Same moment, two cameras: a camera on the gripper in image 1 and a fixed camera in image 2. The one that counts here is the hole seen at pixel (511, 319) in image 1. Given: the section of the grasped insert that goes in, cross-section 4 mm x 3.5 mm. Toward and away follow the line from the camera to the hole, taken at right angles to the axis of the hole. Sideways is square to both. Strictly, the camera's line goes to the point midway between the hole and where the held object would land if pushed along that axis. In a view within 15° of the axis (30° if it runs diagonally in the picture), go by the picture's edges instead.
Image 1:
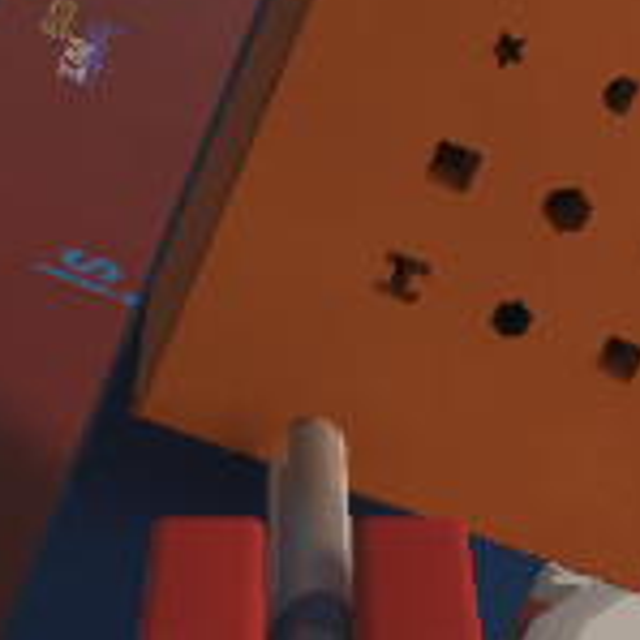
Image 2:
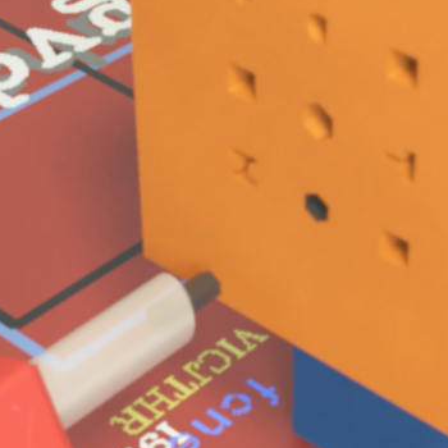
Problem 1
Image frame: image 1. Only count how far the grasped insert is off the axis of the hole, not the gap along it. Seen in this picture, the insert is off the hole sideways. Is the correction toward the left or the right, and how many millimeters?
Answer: Toward the right, 21.3 mm

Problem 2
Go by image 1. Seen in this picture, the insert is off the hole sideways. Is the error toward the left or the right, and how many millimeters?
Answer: Toward the left, 21.3 mm

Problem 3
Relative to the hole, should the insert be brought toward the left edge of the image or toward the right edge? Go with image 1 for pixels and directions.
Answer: It should be brought toward the right edge.

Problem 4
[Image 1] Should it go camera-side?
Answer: Yes.

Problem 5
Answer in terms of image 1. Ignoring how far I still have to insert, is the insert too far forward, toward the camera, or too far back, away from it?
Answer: It's too far back.

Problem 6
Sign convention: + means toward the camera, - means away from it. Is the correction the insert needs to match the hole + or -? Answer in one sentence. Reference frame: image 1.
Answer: The correction is +.
